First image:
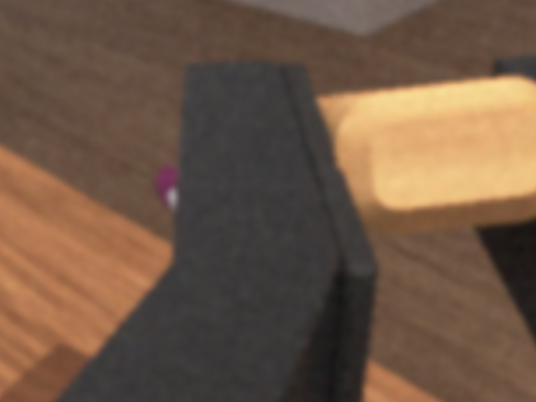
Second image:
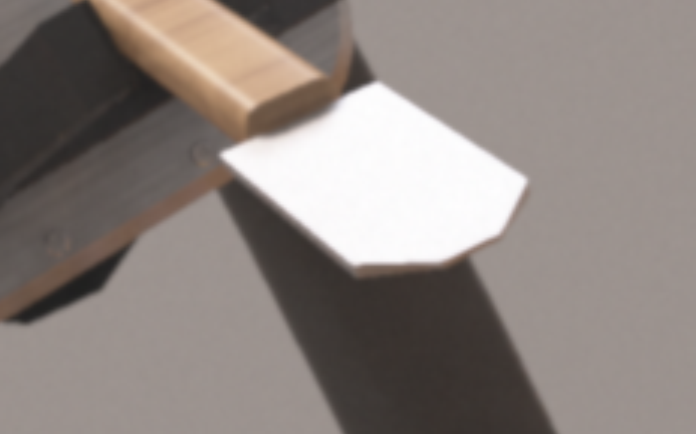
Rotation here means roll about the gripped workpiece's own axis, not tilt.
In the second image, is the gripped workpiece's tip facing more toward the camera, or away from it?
Toward

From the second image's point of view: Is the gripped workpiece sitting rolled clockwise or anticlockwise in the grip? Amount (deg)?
Clockwise, 6 degrees

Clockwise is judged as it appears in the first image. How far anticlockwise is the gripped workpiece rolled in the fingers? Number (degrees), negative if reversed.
6

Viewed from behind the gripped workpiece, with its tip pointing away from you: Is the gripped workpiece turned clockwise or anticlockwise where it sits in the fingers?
Anticlockwise
